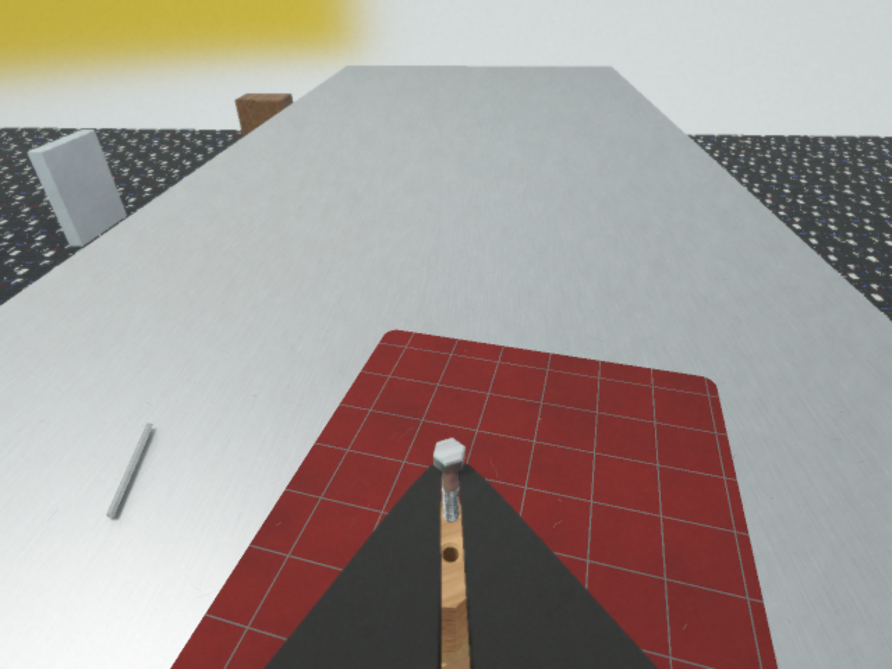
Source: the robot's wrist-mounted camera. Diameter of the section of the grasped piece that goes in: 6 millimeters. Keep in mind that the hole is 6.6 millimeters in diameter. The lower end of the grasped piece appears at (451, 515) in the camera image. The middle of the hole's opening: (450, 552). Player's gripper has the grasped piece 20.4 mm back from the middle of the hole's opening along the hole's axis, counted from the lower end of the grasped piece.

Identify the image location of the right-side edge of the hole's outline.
(459, 552)
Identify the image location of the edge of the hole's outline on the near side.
(450, 560)
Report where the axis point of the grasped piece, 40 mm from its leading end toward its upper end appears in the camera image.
(449, 454)
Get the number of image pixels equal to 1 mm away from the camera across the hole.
2.3
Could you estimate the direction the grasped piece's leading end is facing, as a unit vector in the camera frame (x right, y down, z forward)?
[0.02, 0.73, 0.69]
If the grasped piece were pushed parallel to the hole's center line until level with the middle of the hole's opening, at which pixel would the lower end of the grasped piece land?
(451, 547)
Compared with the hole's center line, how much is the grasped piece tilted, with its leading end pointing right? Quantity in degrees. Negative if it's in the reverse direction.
1
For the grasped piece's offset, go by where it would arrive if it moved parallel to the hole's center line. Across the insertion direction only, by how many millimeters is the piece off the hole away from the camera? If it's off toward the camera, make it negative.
+2.3 mm
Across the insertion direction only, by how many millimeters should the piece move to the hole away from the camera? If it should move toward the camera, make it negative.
-2.3 mm
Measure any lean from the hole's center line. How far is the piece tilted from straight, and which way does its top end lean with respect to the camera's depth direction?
8 degrees, top end toward the camera
